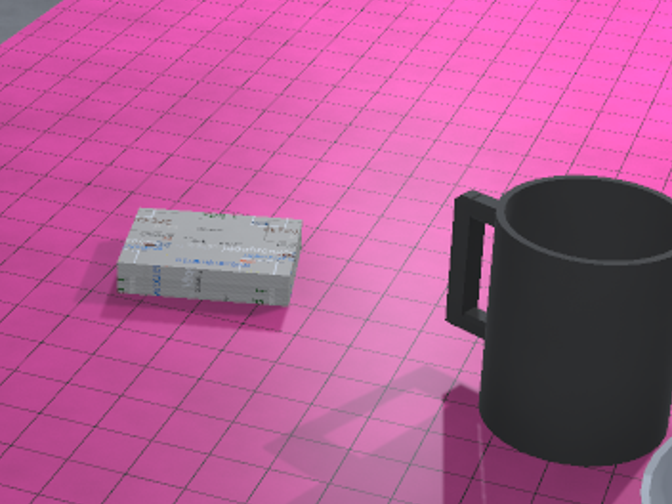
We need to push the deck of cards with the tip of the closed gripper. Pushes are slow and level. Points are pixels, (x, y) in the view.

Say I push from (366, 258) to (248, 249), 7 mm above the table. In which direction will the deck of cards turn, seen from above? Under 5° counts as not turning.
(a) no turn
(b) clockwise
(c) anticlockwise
c
